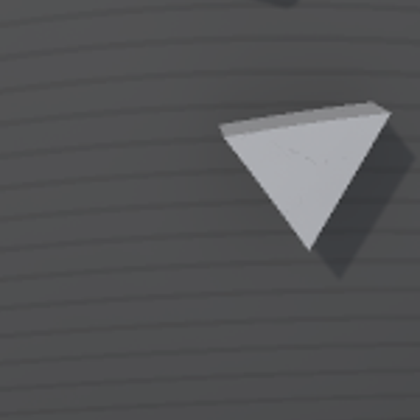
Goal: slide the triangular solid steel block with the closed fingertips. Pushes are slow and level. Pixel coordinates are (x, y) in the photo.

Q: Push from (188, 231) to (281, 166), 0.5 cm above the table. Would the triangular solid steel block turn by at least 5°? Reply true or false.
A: false
